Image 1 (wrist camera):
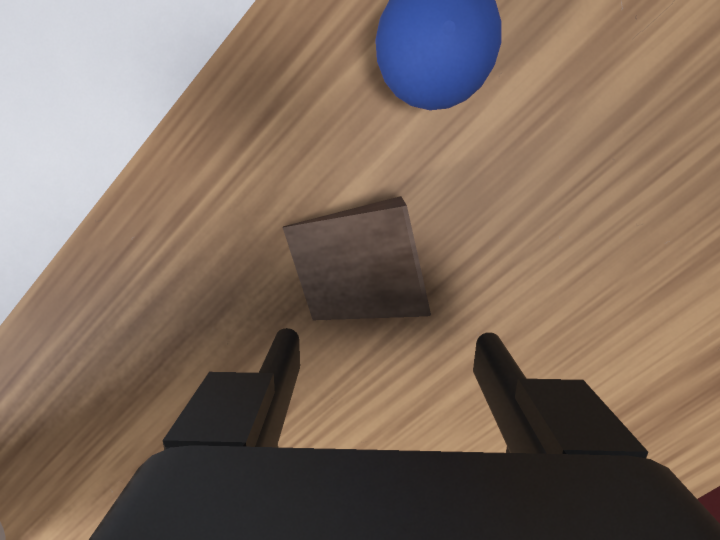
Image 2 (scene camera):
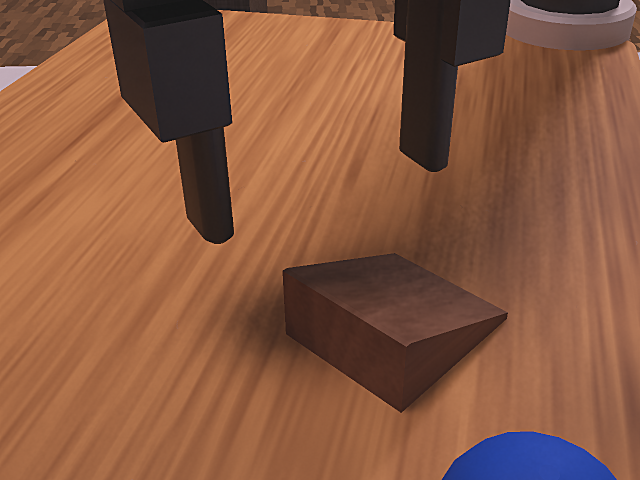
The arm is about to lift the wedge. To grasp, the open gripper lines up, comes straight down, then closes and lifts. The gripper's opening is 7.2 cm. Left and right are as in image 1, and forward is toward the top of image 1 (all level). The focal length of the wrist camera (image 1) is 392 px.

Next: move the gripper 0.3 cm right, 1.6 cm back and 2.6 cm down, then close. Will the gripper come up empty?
Yes

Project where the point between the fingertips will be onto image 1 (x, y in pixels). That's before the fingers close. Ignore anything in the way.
(389, 352)

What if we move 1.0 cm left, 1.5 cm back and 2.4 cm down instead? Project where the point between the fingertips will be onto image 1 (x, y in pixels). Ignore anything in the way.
(362, 353)

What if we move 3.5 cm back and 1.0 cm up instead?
(386, 436)

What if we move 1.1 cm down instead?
(385, 338)

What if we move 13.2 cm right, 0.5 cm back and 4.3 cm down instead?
(636, 320)

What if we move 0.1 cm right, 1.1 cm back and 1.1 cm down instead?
(387, 360)
